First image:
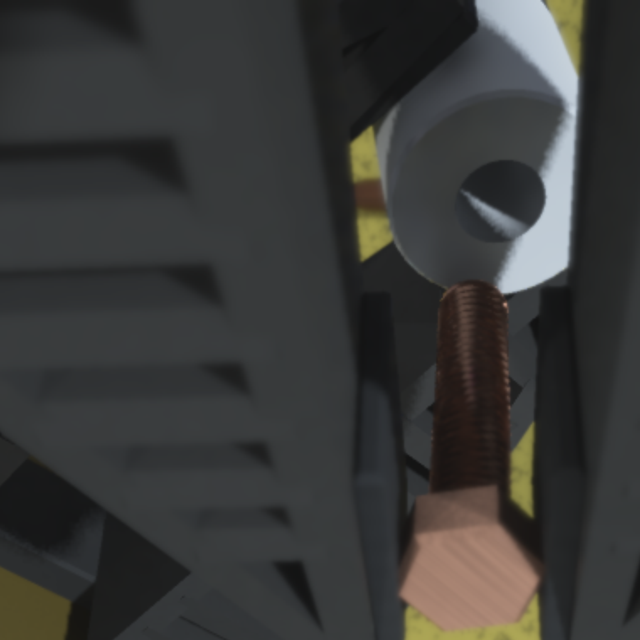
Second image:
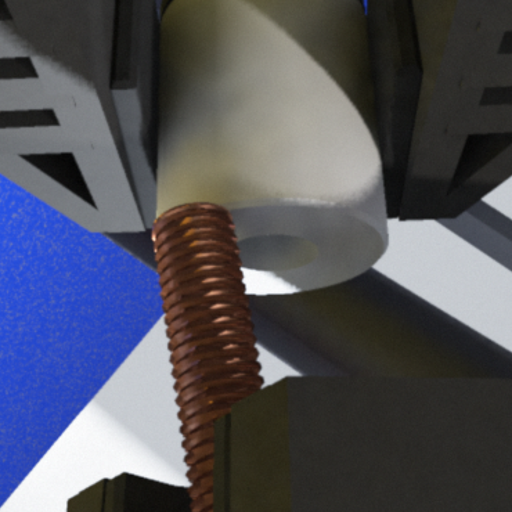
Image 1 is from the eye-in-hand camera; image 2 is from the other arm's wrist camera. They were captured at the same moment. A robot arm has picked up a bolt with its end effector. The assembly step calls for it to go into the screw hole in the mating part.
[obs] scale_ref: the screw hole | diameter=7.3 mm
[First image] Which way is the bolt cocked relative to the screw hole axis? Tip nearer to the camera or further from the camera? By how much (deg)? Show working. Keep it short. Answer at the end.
Tip at [473, 308]
30 mm back along its center line: [469, 554]
If it were straight, that would be at [534, 570]
The difference has a component of 27.7 px nearer to the camera
At about 9.62 px/mm, that's 27.7 / 9.62 = 2.9 mm
Its back end leans asin(2.9 / 30) = 6° that way, so its tip points further from the camera
=> 6 deg further
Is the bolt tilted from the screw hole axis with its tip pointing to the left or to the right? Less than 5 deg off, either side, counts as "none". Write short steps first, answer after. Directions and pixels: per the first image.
Tip at [473, 308]
30 mm back along its center line: [469, 554]
If it were straight, that would be at [534, 570]
The difference has a component of 58.2 px to the left
At about 14.66 px/mm, that's 58.2 / 14.66 = 4.0 mm
Its back end leans asin(4.0 / 30) = 8° that way, so its tip points to the right
=> Right
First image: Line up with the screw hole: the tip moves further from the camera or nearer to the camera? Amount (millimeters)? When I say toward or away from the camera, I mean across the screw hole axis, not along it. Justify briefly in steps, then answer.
The first image: tip at [473, 308], screw hole at [500, 202]
The second image: tip at [192, 222], screw hole at [271, 253]
Let g be the gap along the axis, d the offset away from the first image's camera, and s the offset to the right in the first image
s ≈ -4.3 mm
In the first image it looks 7.4 mm out along the axis: 0.54 g + 0.84 d + 0.03 s = 7.4
In the second image it looks -2.5 mm out along the axis: 0.92 g - 0.19 d + 0.35 s = -2.5
Solving: g = 0.7 mm, d = 8.5 mm
=> 8.5 mm nearer
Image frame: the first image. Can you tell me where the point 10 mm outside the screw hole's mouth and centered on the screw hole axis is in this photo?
[521, 276]
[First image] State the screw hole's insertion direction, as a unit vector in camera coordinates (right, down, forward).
[-0.10, -0.76, 0.64]
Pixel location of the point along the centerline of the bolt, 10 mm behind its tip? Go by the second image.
[213, 352]
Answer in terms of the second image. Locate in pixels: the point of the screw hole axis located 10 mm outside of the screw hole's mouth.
[277, 379]
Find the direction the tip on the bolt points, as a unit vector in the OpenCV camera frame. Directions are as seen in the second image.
[-0.14, -0.84, 0.53]
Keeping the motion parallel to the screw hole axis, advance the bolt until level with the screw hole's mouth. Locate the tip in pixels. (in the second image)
[192, 213]
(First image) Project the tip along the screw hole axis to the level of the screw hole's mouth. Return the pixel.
[472, 303]
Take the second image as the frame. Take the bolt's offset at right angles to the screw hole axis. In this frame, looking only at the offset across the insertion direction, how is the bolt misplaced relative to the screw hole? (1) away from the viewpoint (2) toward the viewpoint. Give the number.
2
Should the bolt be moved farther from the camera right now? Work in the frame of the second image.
Yes
